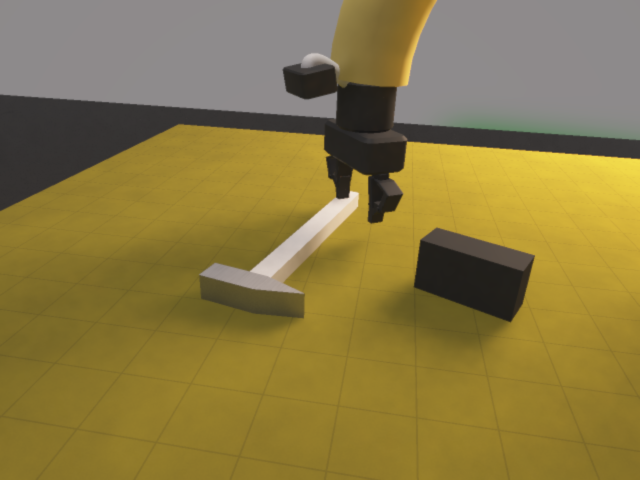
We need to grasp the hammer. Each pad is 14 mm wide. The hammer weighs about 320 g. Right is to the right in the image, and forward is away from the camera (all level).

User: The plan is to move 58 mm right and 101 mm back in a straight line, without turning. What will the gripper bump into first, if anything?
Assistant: The box
